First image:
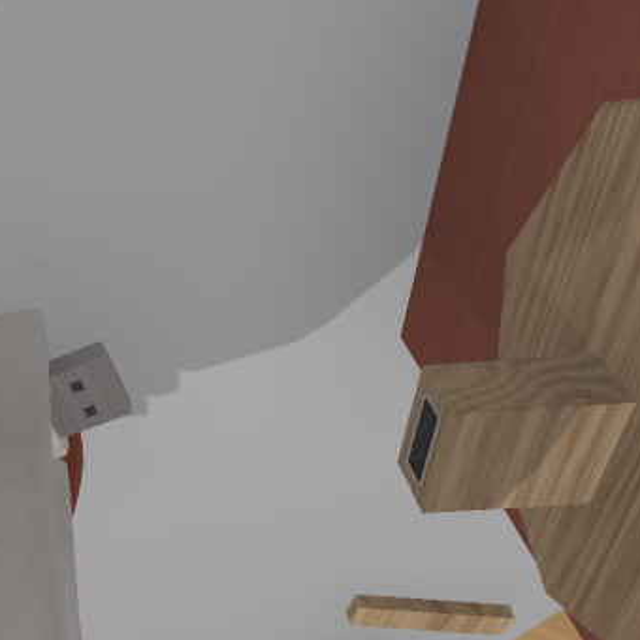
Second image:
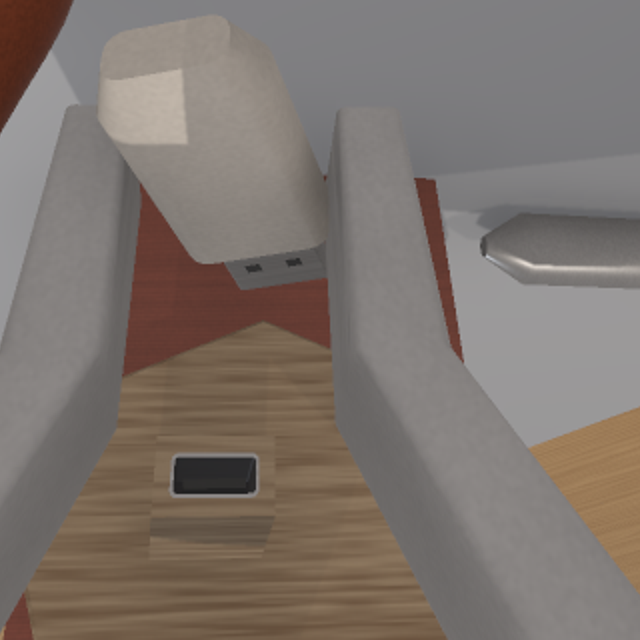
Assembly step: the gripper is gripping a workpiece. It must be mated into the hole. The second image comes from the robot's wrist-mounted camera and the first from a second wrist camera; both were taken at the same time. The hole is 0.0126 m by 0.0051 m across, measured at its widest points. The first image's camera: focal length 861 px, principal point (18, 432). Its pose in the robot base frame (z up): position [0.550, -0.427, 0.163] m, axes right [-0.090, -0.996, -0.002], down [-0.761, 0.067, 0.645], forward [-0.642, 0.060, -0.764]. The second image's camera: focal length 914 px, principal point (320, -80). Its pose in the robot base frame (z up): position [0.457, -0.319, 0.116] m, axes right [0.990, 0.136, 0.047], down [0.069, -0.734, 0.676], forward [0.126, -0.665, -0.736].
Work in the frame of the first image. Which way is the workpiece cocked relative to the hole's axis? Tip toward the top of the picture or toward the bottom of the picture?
up

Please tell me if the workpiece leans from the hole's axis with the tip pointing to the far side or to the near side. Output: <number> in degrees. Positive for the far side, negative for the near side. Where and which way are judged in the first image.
-13

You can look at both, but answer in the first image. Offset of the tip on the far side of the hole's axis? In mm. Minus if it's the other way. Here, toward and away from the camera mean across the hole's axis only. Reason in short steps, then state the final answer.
The first image: tip at (117, 377), hole at (422, 440)
The second image: tip at (284, 268), hole at (215, 475)
Let g be the gap along the axis, d the offset away from the first image's camera, and s the offset downward in the first image
s ≈ -12.5 mm
In the first image it looks 41.4 mm out along the axis: 0.93 g + 0.37 d + 0.02 s = 41.4
In the second image it looks 4.3 mm across the axis (right is positive): -0.75 d - 0.66 s = 4.3
Solving: g = 42.7 mm, d = 5.3 mm
=> +5.3

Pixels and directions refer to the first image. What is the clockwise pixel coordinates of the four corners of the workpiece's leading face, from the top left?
(101, 339), (129, 396), (132, 414), (103, 356)

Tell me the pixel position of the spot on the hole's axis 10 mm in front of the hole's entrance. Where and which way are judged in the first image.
(351, 445)

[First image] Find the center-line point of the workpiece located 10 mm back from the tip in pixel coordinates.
(57, 399)

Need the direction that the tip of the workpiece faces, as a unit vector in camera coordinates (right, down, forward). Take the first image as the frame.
[0.90, -0.33, -0.28]

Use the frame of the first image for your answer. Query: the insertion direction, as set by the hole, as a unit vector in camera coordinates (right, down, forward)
[1.00, -0.07, -0.06]

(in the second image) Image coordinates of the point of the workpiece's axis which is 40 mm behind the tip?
(190, 94)

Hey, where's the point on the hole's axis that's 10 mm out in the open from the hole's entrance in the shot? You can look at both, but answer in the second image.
(219, 452)

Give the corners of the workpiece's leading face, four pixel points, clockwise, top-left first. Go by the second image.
(241, 259), (327, 246), (329, 278), (240, 291)

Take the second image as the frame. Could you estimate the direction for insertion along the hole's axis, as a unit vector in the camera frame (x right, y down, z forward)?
[-0.14, 0.73, 0.67]

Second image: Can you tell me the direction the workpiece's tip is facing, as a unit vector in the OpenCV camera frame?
[0.22, 0.71, 0.67]

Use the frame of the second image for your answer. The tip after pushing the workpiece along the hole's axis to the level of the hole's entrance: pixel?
(255, 393)

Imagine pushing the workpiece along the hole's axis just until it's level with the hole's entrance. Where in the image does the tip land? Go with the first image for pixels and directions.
(402, 356)
